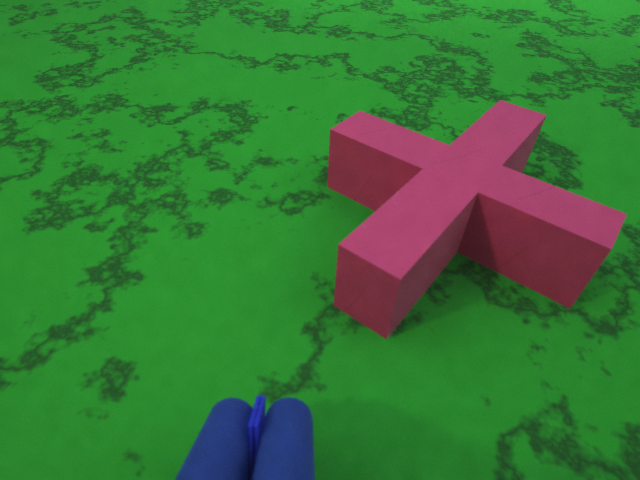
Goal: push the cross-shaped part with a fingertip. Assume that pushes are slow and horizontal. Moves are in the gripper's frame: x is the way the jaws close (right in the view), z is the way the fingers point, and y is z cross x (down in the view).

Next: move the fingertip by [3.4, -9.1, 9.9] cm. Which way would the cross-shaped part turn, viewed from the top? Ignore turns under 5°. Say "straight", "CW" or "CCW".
CW
